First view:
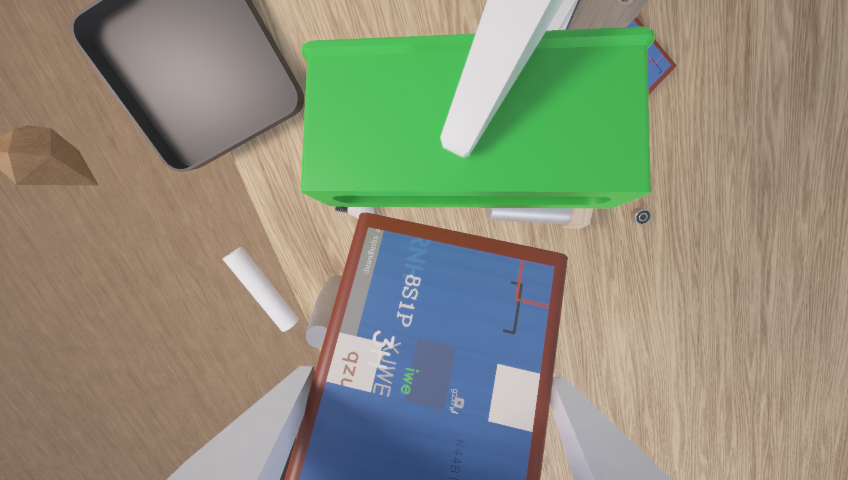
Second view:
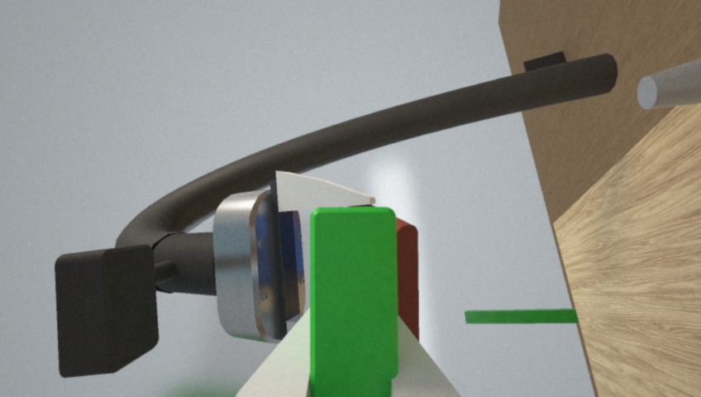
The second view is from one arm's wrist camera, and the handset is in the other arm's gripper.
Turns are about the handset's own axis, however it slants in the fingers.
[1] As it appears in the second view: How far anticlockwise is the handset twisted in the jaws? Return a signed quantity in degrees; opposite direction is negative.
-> 0.3
